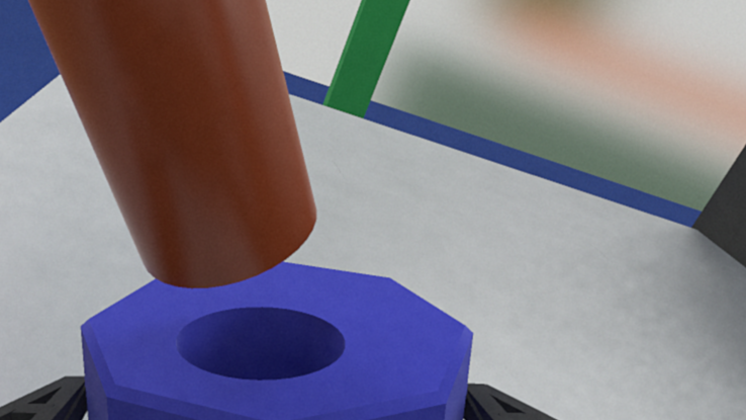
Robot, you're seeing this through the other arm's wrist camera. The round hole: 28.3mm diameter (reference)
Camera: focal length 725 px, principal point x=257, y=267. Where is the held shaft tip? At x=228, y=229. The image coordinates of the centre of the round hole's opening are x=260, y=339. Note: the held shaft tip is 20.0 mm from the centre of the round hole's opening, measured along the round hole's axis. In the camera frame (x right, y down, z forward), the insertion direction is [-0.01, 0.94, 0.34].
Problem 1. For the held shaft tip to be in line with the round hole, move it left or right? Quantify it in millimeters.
Right, 5 mm
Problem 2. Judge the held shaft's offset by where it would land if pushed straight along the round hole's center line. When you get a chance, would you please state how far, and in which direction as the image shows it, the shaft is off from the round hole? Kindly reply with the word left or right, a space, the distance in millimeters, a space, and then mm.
left 5 mm
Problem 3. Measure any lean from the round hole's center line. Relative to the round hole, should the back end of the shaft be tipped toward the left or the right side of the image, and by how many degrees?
Toward the right side, 15 degrees
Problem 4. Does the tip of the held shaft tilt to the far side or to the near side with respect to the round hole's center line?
Far side
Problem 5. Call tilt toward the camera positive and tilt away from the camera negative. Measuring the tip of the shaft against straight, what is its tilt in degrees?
-17°
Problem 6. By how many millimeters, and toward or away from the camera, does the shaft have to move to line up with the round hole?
3 mm away from the camera.
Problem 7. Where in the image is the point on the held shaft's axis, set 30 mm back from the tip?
x=165, y=44
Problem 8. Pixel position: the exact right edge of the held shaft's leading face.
x=316, y=209
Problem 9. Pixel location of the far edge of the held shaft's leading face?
x=223, y=185
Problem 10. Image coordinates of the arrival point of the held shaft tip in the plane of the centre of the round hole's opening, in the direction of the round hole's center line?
x=228, y=346
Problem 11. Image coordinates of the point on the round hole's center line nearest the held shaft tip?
x=261, y=224
